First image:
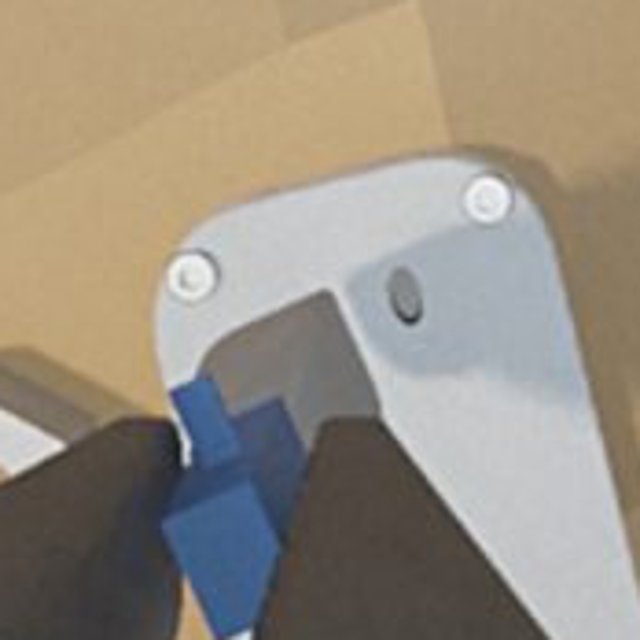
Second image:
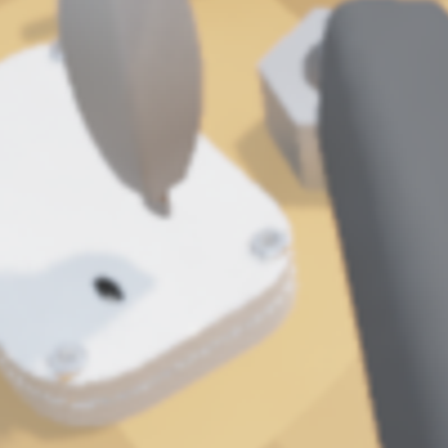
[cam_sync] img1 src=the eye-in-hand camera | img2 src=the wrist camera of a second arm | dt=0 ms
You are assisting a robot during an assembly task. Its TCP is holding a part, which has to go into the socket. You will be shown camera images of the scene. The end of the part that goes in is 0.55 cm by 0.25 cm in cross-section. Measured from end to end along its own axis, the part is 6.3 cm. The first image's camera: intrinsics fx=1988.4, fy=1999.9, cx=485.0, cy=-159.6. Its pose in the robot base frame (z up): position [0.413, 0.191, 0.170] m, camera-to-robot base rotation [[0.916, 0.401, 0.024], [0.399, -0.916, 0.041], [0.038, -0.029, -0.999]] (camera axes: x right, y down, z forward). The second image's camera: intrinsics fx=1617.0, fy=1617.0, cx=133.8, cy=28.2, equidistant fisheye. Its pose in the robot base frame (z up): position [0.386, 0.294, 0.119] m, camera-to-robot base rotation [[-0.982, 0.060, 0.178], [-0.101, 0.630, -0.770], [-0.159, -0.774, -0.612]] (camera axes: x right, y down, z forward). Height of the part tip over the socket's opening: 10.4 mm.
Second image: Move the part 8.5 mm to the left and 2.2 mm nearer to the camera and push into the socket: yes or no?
No. Twist the part 10° clockwise, as seen from its tail end. Then make that move, and guide it straight in.
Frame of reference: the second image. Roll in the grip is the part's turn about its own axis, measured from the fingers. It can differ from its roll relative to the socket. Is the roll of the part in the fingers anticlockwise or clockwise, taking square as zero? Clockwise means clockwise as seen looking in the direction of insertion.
anticlockwise
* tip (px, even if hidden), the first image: (315, 327)
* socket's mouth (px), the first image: (405, 296)
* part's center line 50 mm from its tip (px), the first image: (256, 496)
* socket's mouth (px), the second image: (108, 290)
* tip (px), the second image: (157, 209)
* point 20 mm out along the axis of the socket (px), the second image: (81, 181)
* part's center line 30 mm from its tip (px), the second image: (125, 20)
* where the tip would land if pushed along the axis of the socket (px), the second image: (168, 263)
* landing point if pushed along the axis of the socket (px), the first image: (320, 306)
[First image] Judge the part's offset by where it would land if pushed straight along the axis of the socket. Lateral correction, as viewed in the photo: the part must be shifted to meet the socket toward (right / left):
Right
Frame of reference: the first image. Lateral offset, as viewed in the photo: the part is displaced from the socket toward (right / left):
Left
